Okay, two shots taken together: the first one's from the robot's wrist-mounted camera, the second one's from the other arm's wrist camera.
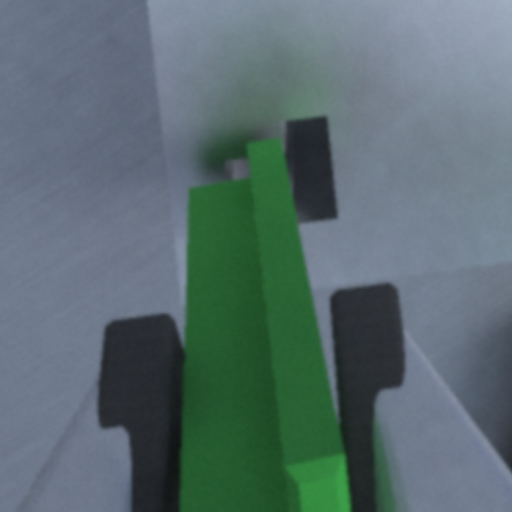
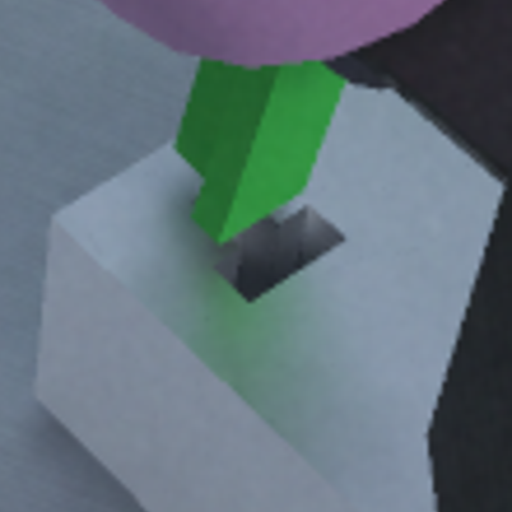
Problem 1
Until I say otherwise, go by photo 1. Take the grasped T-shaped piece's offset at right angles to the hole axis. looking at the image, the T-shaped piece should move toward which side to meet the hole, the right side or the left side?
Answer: the right side
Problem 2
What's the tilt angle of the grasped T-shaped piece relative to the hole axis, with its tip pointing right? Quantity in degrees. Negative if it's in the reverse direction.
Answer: -5
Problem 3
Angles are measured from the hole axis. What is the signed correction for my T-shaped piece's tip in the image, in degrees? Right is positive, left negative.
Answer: 5°
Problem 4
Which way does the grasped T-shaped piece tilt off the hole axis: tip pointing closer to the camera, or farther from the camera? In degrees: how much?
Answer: 3° farther
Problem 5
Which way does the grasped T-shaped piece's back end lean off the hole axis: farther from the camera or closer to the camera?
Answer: closer
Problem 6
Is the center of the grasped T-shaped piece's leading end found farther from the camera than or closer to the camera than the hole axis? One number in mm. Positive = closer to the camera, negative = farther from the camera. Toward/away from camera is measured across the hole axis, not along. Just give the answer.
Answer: -1.2
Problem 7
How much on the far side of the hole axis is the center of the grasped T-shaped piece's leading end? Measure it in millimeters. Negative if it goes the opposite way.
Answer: 1.2
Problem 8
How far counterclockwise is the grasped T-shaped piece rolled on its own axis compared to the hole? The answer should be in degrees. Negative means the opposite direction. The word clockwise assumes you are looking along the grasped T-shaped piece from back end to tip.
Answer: 0
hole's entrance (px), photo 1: [280, 174]
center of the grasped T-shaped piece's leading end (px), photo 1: [237, 190]
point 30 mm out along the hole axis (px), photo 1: [274, 322]
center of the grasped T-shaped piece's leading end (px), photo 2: [221, 184]
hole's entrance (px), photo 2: [254, 229]
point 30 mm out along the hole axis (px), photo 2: [293, 28]
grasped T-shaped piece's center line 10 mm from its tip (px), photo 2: [241, 124]
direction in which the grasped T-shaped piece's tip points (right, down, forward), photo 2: [-0.10, 0.47, 0.88]
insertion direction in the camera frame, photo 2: [-0.01, 0.52, 0.85]
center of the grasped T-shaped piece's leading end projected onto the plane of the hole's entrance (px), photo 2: [219, 199]
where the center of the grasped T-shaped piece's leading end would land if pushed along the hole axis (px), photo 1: [239, 180]
